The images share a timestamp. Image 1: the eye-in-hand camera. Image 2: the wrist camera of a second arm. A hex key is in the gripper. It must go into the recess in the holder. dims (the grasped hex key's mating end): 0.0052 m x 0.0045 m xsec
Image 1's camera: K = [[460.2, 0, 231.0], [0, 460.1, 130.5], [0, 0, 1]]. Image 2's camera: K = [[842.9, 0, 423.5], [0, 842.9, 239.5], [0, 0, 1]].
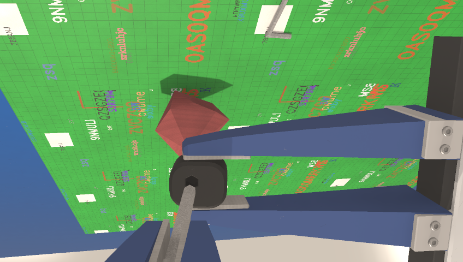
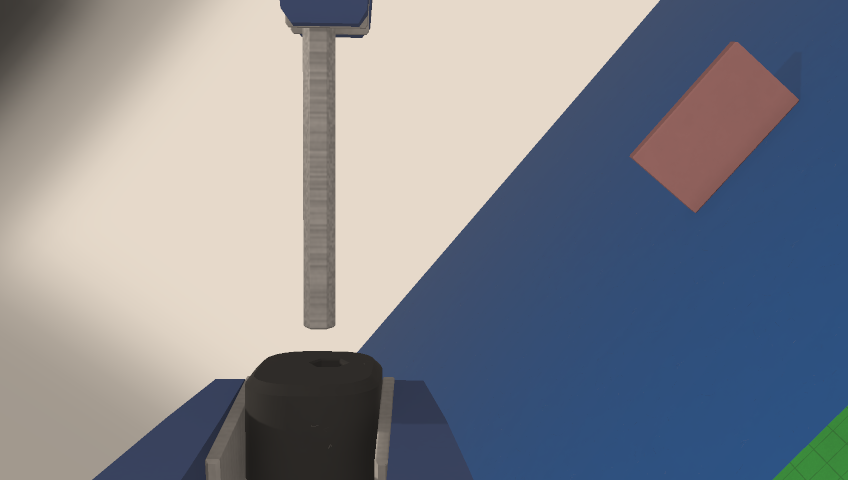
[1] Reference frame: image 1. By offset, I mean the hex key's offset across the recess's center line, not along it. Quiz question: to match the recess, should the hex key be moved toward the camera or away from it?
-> Toward it
